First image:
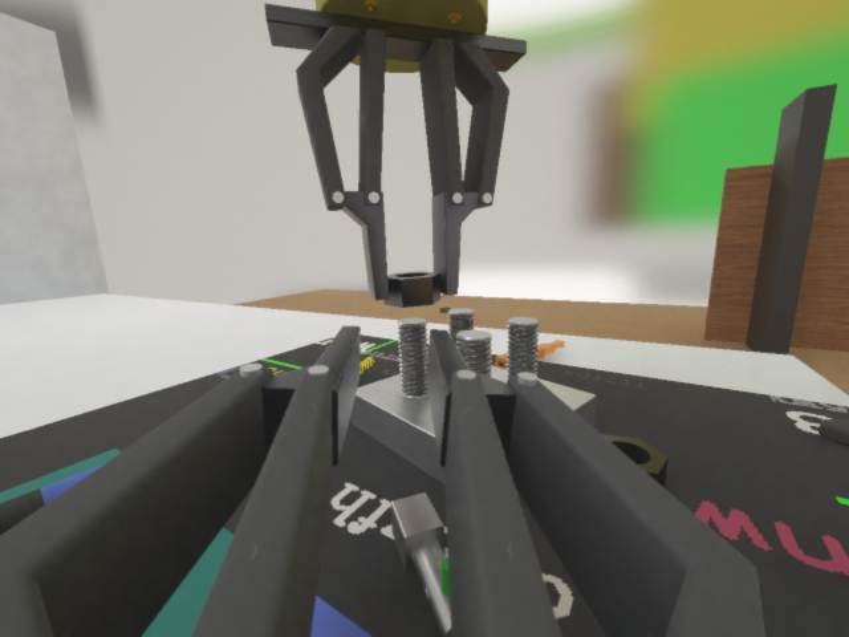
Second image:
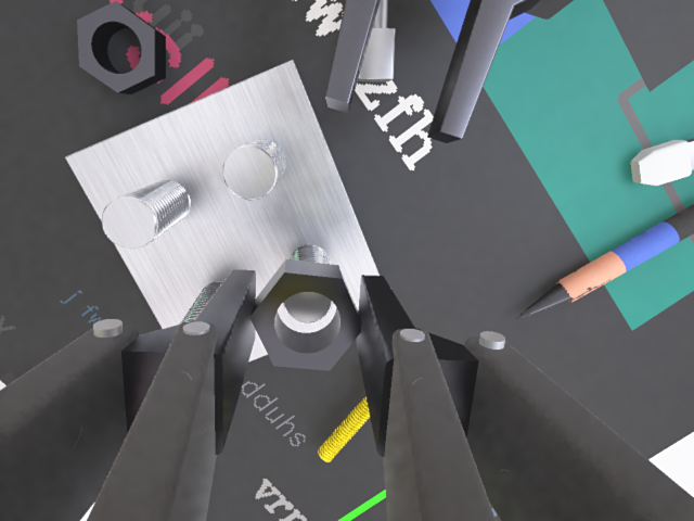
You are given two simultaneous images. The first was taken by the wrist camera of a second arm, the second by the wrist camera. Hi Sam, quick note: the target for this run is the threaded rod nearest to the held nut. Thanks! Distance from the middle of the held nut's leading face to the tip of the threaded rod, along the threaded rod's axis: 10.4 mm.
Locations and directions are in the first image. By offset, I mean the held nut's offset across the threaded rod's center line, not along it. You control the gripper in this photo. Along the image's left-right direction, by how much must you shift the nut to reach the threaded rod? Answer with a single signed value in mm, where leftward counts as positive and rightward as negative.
+0.8 mm
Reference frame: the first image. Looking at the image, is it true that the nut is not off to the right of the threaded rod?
No
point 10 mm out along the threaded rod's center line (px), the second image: [307, 312]
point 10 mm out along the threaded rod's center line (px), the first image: [411, 301]
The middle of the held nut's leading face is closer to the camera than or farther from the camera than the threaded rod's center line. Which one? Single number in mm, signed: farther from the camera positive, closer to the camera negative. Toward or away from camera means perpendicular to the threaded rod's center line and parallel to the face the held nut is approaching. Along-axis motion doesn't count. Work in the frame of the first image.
-2.4
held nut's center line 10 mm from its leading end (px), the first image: [411, 282]
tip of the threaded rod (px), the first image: [412, 320]
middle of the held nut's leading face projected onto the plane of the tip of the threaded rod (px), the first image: [413, 321]
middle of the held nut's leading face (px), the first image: [413, 301]
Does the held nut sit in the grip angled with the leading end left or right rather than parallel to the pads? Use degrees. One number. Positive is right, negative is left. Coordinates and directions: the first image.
+2
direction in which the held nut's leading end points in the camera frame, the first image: [0.05, 0.97, 0.24]
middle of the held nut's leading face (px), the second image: [306, 305]
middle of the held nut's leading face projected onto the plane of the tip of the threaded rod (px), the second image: [307, 292]
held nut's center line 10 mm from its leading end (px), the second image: [307, 318]
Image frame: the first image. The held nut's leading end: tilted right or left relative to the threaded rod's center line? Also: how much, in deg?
right, 1°
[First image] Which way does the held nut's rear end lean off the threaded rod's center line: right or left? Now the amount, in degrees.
left, 1°
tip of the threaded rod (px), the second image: [307, 300]
